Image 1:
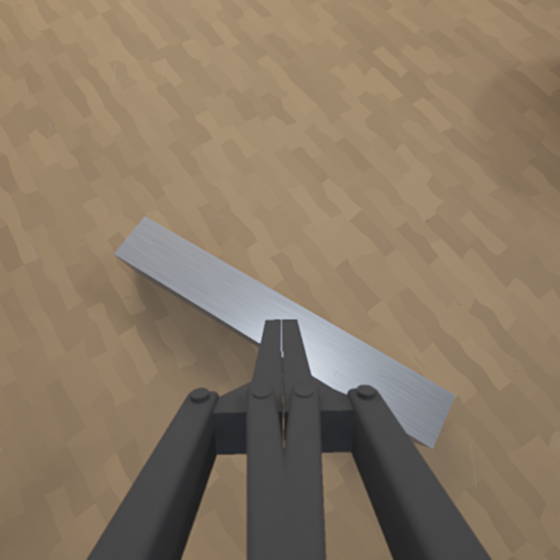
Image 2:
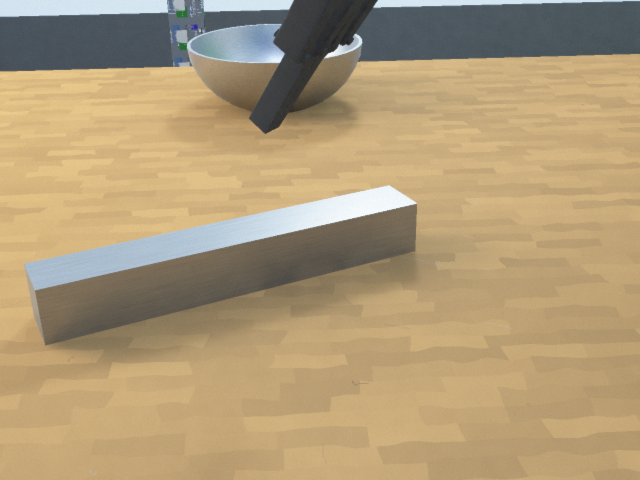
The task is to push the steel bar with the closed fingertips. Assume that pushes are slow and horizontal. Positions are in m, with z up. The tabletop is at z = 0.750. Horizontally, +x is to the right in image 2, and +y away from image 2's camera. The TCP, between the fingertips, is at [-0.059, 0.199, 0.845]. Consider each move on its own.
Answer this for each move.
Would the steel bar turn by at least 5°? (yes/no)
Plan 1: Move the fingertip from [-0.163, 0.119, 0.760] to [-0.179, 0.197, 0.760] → yes
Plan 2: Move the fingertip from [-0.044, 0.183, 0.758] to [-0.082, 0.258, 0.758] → yes
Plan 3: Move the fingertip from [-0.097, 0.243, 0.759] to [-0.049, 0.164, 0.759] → yes
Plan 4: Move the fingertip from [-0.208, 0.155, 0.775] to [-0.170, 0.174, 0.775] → no
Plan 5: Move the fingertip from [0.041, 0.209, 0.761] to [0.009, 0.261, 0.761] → yes
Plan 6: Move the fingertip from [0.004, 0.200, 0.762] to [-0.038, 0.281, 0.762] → yes
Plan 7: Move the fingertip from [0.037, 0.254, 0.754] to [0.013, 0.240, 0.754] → no
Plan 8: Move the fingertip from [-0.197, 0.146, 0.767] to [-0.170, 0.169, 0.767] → no
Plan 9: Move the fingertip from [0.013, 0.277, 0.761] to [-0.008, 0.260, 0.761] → no
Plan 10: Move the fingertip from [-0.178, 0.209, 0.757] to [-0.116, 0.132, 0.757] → yes
